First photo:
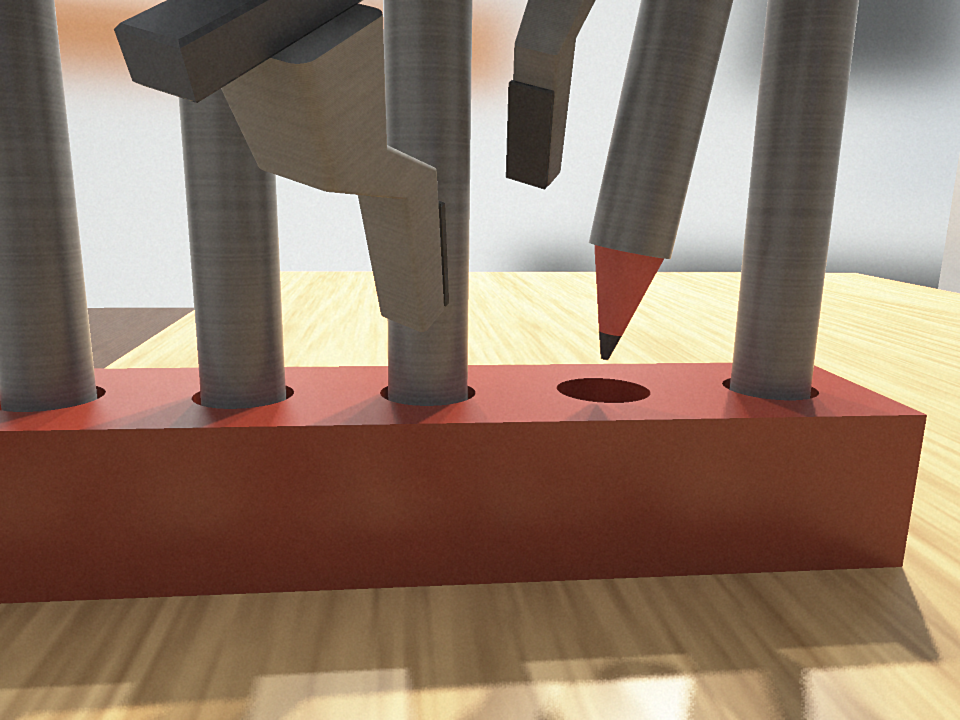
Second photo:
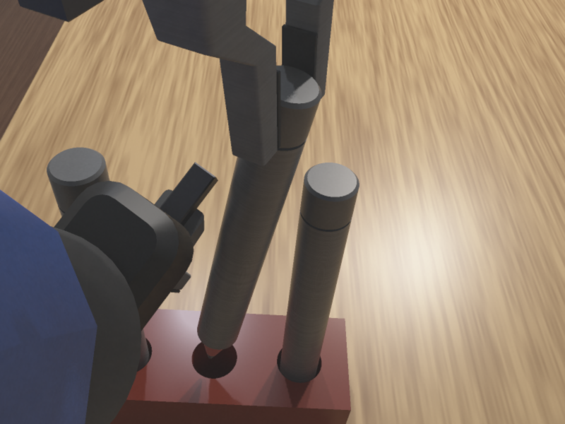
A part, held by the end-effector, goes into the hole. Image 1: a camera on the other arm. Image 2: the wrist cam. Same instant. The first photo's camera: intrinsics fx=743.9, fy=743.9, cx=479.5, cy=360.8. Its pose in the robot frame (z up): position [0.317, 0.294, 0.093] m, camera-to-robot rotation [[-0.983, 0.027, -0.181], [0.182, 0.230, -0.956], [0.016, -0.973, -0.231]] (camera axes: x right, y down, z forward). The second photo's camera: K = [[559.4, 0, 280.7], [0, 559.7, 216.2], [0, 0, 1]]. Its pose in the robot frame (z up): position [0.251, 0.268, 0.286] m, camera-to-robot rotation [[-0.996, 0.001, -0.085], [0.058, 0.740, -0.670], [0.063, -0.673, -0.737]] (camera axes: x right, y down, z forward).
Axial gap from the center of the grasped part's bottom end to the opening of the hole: 8 mm
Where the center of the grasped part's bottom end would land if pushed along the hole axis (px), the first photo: (602, 394)
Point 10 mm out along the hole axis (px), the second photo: (213, 346)
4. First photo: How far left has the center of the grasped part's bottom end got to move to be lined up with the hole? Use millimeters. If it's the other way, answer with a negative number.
0
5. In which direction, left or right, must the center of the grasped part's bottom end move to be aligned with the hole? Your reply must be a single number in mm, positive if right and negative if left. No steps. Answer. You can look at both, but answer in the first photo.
0
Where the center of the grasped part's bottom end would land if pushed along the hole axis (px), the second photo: (210, 365)
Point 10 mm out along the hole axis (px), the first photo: (605, 346)
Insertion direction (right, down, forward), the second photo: [-0.06, 0.67, 0.74]
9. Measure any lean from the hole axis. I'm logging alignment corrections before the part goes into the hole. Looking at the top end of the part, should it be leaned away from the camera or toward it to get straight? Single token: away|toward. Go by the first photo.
toward
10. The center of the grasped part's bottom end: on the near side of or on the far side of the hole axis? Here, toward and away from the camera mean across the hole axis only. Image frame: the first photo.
Near side
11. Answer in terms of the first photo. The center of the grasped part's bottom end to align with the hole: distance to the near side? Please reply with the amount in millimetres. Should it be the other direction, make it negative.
-4
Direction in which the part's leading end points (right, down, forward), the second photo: [-0.23, 0.64, 0.73]
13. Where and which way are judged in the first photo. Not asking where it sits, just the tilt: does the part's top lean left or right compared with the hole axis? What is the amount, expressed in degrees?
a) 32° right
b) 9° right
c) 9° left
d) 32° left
b
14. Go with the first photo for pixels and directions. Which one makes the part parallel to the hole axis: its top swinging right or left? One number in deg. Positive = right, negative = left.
-9
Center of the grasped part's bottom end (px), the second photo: (210, 357)
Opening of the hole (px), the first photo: (603, 389)
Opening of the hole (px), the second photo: (214, 357)
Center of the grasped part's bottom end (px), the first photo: (604, 359)
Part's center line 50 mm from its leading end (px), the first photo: (658, 123)
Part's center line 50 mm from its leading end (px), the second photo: (227, 296)
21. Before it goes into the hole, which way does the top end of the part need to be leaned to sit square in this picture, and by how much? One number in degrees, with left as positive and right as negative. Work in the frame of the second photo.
9°
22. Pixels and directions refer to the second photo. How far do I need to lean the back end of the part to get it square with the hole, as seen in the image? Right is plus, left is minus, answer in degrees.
-9°
